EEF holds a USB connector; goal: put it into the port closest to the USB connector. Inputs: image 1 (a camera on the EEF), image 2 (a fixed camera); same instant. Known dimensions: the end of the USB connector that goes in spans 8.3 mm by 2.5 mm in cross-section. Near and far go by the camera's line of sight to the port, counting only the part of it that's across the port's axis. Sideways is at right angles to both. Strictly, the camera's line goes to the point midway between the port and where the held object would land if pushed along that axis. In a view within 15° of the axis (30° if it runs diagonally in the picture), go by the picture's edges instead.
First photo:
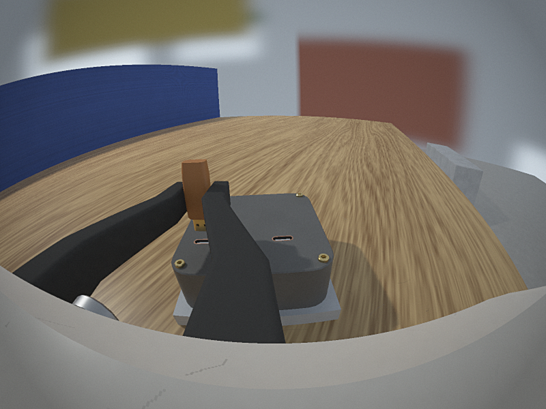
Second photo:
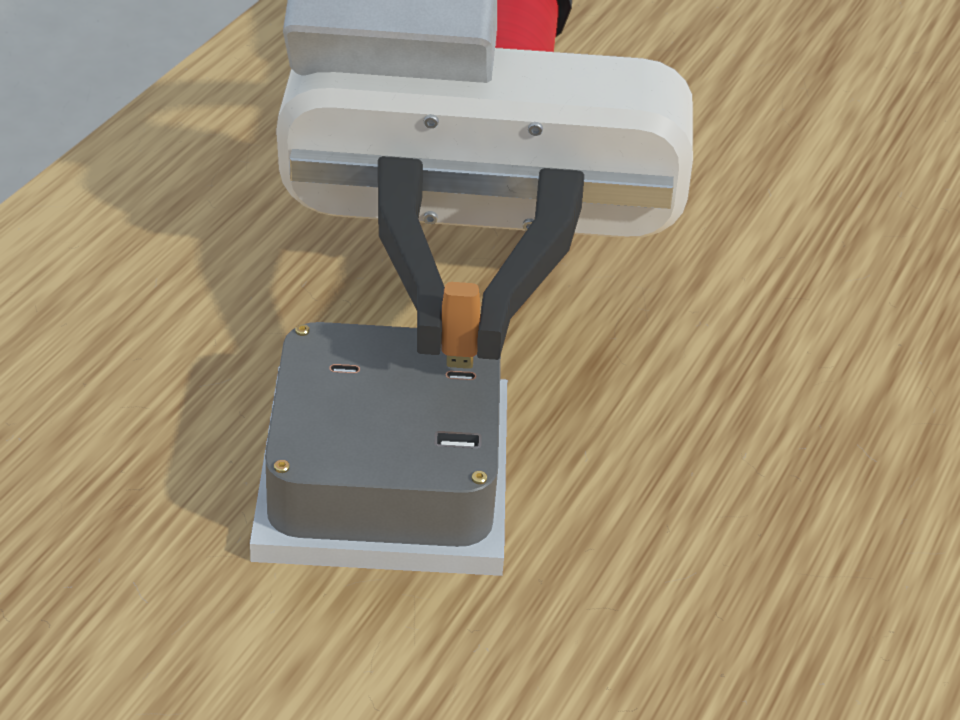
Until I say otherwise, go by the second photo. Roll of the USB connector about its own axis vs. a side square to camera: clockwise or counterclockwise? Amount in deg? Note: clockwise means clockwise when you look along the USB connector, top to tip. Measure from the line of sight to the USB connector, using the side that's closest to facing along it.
4° clockwise
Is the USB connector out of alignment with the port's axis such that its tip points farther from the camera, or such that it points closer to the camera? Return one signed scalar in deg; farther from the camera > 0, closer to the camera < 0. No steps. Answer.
3
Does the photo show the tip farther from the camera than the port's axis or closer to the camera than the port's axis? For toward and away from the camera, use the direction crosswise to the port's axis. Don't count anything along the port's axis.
closer
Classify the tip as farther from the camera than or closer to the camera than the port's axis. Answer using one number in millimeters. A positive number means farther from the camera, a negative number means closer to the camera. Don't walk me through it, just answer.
-1.4
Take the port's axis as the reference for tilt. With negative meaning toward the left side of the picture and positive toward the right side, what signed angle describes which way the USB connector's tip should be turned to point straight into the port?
-2°
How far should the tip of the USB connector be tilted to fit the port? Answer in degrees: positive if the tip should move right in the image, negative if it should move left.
-2°
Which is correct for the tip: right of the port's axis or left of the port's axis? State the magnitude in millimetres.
0.6 mm left
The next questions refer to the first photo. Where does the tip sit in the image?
(203, 230)
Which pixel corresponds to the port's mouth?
(203, 241)
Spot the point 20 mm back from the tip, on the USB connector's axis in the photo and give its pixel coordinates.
(197, 188)
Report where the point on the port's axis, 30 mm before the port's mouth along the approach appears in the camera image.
(191, 179)
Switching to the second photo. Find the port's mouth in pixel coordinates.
(461, 375)
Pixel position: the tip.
(459, 365)
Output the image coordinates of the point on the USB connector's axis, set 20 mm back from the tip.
(460, 318)
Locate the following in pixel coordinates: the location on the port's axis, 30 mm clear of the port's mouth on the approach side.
(465, 301)
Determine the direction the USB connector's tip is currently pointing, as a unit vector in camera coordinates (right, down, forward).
[-0.03, 0.72, 0.70]
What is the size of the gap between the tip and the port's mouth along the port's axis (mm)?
5.3
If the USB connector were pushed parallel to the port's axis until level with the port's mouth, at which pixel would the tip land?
(458, 378)
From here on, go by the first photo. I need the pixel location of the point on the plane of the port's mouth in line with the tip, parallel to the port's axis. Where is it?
(205, 239)
